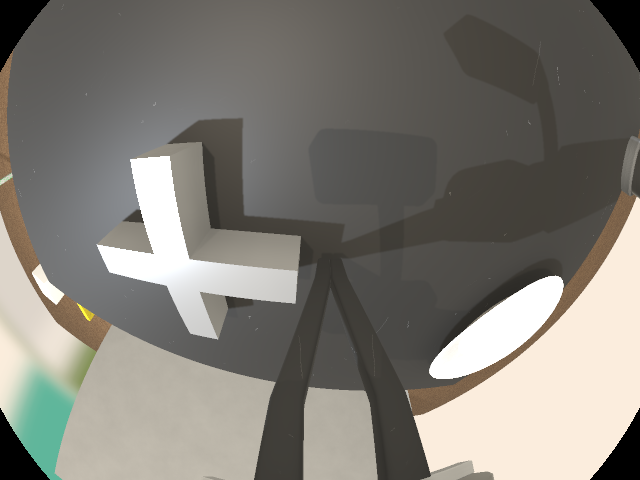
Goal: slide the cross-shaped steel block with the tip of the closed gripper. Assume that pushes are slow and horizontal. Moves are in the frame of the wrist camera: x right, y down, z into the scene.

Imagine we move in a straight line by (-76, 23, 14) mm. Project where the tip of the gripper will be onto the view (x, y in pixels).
(223, 292)

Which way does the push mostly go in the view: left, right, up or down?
left

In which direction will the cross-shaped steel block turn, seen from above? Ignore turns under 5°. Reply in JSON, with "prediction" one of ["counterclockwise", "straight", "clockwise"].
{"prediction": "clockwise"}
